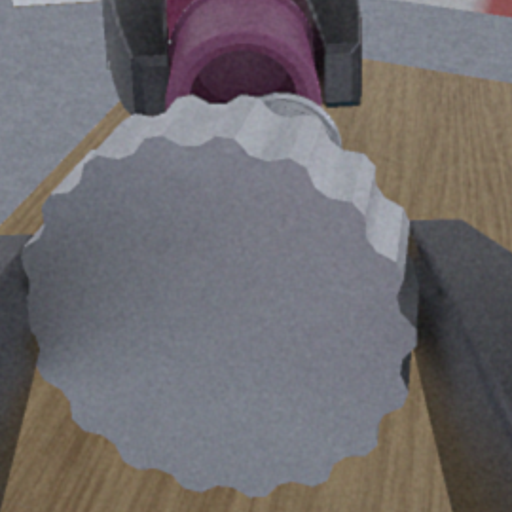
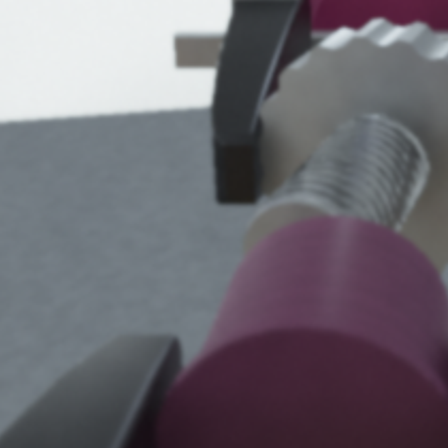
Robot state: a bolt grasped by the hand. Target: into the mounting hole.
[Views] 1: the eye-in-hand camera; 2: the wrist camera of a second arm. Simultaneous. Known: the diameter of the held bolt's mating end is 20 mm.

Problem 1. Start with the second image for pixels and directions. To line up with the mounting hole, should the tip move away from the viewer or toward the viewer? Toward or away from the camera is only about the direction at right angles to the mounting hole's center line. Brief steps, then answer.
The second image: tip at [301, 260], mounting hole at [338, 320]
The first image: tip at [286, 145], mounting hole at [243, 106]
Let g be the gap along the axis, d the offset away from the second image's camera, and s the offset to the right in the second image
s ≈ -6.9 mm
In the second image it looks 7.5 mm out along the axis: 0.48 g - 0.88 d - 0.05 s = 7.5
In the first image it looks 6.8 mm out along the axis: 0.36 g + 0.9 d + 0.24 s = 6.8
Solving: g = 18.5 mm, d = 2.0 mm
So: Toward
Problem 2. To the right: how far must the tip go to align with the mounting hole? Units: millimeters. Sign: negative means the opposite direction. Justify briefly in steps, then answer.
Tip at [301, 260], mounting hole at [338, 320]
Gap along the axis ≈ 18.5 mm
Pushed straight in, it lands at [283, 321]
Its miss has a component of 53.6 px to the left
Scale that way ≈ 7.71 px/mm
Offset = 53.6 / 7.71 = 7.0 mm
So: +7.0
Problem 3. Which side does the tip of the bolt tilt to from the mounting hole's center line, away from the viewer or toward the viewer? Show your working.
Tip at [301, 260]
50 mm back along its center line: [390, 147]
If it were straight, that would be at [333, 148]
The difference has a component of 16.5 px toward the viewer
At about 4.95 px/mm, that's 16.5 / 4.95 = 3.3 mm
Its rear end leans asin(3.3 / 50) = 4° that way, so its tip points away from the viewer
So: Away
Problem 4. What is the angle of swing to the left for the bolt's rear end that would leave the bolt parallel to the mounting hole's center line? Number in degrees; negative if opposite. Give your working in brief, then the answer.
Tip at [301, 260]
50 mm back along its center line: [390, 147]
If it were straight, that would be at [333, 148]
The difference has a component of 55.2 px to the right
At about 5.25 px/mm, that's 55.2 / 5.25 = 10.5 mm
Its rear end leans asin(10.5 / 50) = 12° that way, so its tip points to the left
So: +12
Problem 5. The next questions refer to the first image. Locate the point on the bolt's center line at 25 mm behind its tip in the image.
[257, 212]
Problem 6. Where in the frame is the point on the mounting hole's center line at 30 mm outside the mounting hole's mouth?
[244, 175]
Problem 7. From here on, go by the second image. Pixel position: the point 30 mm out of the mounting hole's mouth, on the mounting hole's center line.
[356, 228]
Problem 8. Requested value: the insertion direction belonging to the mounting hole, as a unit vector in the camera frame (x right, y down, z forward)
[-0.06, 0.29, -0.95]
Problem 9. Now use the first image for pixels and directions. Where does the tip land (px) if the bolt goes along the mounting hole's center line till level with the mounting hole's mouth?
[281, 105]
